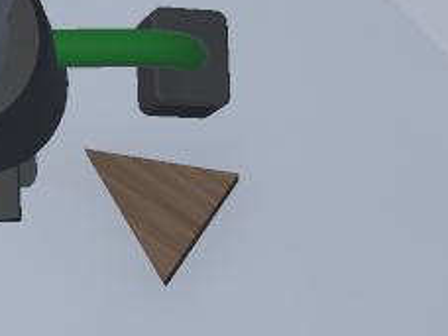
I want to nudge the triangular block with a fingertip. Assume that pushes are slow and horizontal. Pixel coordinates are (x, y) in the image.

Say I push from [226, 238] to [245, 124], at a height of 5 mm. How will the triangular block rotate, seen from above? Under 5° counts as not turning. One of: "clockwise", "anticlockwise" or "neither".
anticlockwise
